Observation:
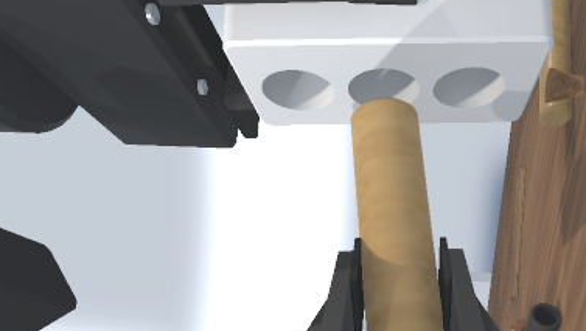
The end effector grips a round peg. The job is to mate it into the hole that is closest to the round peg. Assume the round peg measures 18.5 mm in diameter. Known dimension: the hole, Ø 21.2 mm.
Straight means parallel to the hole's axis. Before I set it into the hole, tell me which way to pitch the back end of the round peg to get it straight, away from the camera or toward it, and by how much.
Away from the camera by 6°

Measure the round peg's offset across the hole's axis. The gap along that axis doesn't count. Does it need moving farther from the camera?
Yes.

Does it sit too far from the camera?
No.

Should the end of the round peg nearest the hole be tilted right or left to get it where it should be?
right
